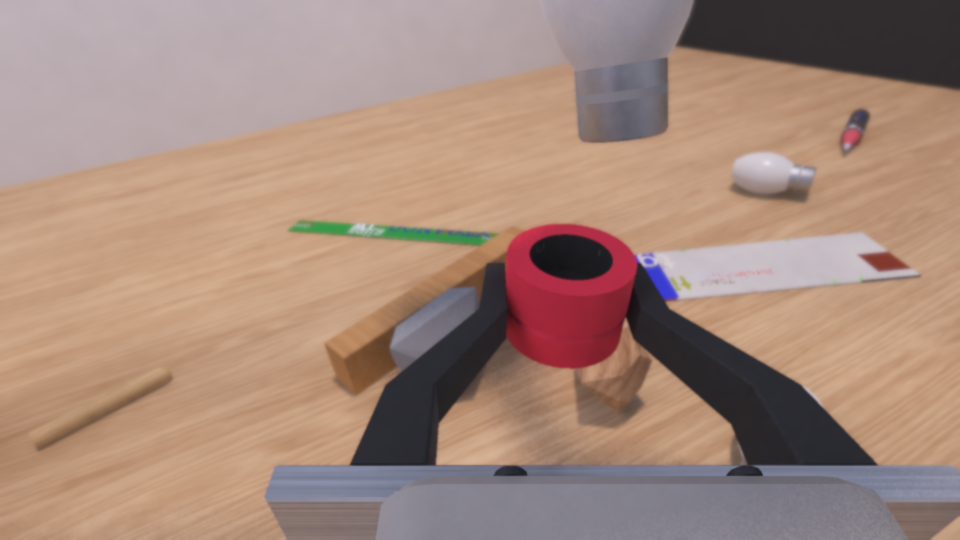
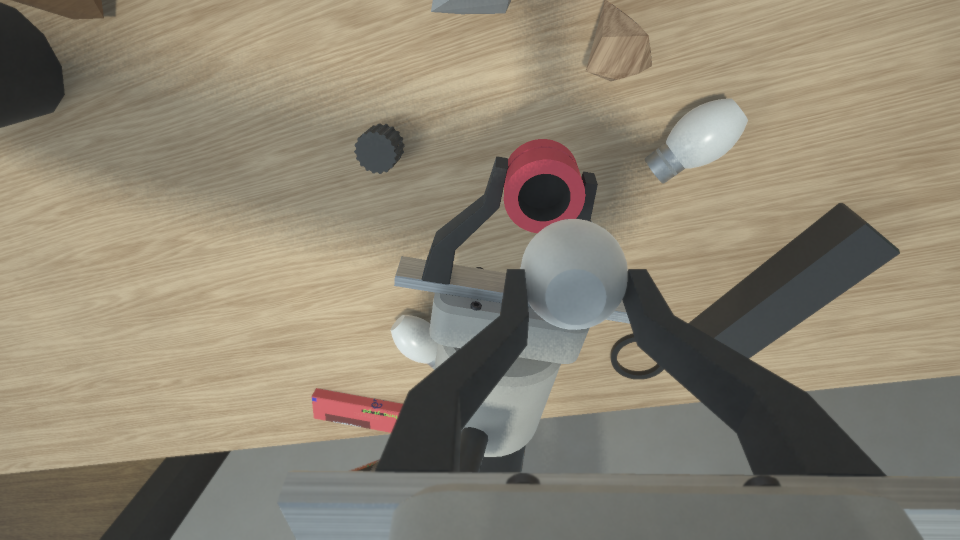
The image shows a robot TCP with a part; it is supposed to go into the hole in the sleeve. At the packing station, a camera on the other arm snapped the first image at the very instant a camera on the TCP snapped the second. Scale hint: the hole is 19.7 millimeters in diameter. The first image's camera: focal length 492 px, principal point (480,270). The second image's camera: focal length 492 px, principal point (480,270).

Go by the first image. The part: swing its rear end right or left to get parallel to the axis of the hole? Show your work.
Tip at (622,135)
20 mm back along its center line: (618,25)
If it were straight, that would be at (641,25)
The difference has a component of 23.1 px left
At about 5.69 px/mm, that's 23.1 / 5.69 = 4.1 mm
Its rear end leans asin(4.1 / 20) = 12° that way, so its tip points right
=> right
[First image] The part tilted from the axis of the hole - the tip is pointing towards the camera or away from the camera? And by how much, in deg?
12° towards
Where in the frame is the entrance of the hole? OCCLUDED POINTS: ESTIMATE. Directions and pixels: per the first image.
(570,255)
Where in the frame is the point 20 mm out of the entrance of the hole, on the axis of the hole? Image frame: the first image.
(581,178)
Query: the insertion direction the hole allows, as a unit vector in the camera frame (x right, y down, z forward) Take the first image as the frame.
[0.00, 0.81, 0.58]
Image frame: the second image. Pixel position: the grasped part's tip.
(569,244)
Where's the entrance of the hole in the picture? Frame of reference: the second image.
(544,198)
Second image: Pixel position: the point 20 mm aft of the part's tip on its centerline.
(571,262)
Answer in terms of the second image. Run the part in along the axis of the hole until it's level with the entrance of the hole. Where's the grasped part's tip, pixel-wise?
(561,203)
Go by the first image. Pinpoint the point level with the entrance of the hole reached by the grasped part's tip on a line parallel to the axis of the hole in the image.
(600,258)
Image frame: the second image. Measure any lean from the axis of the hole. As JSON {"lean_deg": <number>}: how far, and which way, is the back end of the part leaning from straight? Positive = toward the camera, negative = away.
{"lean_deg": 16}
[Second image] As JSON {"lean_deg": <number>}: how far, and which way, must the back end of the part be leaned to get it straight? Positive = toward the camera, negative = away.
{"lean_deg": -16}
